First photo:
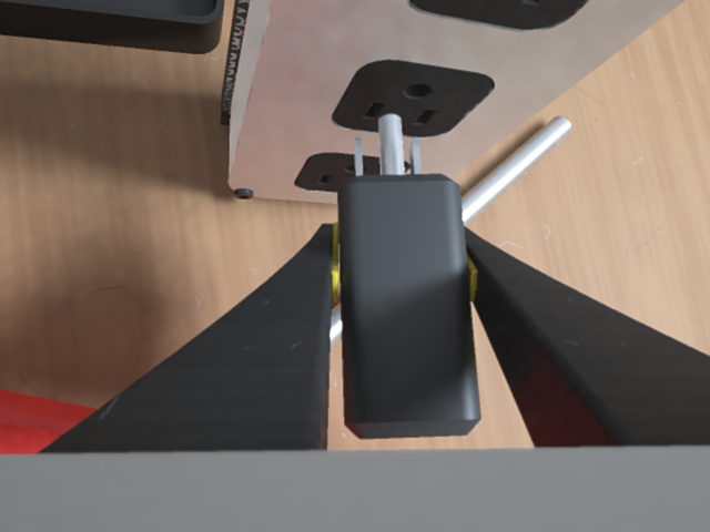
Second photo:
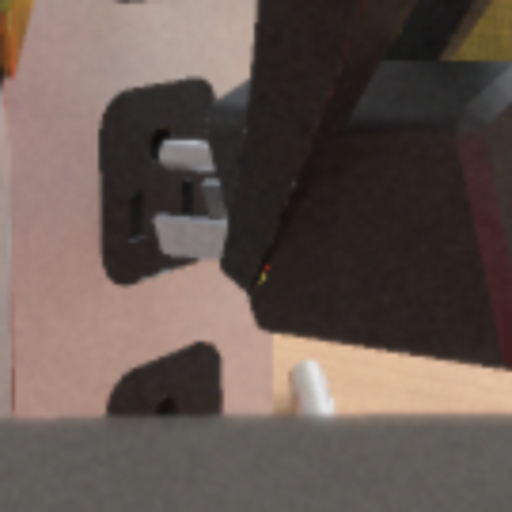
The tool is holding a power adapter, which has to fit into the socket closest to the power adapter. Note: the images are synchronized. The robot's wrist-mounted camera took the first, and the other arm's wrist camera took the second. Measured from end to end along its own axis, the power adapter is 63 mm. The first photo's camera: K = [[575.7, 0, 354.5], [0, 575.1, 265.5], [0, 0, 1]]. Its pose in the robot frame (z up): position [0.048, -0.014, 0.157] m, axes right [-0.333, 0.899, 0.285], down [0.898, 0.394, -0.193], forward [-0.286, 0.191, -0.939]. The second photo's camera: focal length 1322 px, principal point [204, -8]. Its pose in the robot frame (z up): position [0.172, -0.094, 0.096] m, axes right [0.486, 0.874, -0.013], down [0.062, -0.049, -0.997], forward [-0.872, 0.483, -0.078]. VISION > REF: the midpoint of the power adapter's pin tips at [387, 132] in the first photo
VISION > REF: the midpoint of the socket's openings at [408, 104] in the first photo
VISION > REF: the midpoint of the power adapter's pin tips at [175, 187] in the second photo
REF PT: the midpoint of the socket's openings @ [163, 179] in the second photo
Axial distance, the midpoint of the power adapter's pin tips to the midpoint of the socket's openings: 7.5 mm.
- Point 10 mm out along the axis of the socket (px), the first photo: [409, 146]
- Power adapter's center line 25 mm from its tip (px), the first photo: [393, 241]
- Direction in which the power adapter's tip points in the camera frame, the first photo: [-0.04, -0.96, 0.27]
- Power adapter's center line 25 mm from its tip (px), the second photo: [300, 197]
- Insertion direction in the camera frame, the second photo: [-0.77, -0.04, 0.64]
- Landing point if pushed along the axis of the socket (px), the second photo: [141, 181]
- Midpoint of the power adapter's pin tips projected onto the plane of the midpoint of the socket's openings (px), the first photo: [386, 100]
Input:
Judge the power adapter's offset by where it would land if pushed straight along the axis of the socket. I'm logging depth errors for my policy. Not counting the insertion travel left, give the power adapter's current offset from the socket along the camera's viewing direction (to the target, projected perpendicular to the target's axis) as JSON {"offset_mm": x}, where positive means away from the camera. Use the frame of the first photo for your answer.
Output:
{"offset_mm": -2.4}
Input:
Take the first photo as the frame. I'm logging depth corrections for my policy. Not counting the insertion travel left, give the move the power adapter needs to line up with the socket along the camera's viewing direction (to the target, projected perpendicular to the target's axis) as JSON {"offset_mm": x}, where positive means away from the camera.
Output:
{"offset_mm": 2.4}
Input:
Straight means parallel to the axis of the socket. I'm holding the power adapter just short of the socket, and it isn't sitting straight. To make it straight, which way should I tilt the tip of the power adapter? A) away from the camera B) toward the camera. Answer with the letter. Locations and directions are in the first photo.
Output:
B
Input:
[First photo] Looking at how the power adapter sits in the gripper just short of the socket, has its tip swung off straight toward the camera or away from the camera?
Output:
Its tip has swung 4° away from the camera.
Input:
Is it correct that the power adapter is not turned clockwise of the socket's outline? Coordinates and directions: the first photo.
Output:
Yes
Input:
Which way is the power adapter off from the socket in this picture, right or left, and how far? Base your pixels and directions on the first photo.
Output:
Left, 4.8 mm
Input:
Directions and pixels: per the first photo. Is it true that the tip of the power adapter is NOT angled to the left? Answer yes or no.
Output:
no
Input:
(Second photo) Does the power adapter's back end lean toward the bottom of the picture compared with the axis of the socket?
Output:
No
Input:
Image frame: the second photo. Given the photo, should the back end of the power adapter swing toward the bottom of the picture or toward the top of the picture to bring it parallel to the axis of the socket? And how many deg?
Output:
Down, 4 degrees
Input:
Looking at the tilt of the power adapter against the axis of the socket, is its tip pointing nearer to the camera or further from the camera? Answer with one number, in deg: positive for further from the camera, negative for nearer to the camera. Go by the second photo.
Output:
1
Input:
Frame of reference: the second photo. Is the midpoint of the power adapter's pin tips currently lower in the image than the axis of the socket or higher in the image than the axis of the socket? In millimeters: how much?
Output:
Lower, 1.0 mm
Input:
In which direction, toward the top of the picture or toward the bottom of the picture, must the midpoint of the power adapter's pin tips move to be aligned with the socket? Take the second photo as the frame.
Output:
Up
